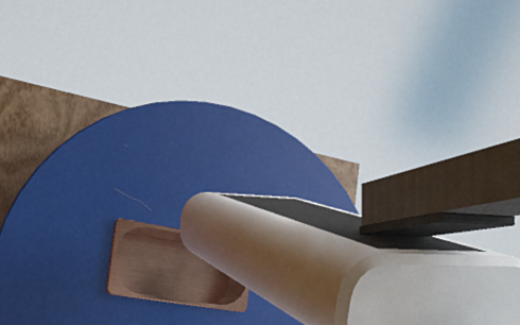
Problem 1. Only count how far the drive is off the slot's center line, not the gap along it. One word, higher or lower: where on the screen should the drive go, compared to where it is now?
lower

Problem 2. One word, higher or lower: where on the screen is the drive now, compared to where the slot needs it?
higher

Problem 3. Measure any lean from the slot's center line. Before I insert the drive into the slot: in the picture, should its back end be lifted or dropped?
Lifted

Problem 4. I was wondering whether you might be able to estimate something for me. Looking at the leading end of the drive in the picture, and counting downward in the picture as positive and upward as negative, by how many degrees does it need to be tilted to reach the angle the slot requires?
+17°

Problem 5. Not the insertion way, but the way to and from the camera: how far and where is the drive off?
12.0 mm too far from the camera

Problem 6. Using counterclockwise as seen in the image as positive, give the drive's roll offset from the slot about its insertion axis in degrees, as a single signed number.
8

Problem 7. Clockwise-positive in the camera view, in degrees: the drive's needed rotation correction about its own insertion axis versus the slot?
8°
